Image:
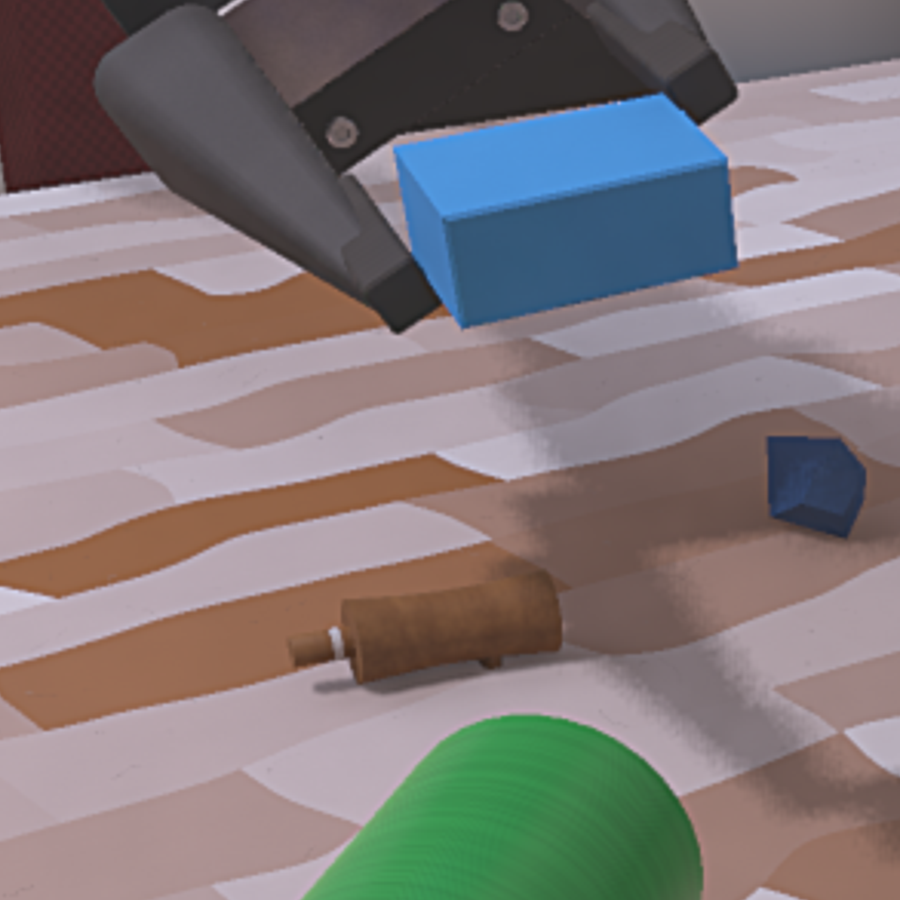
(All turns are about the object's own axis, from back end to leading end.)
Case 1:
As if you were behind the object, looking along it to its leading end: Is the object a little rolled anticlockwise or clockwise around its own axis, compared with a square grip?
Anticlockwise
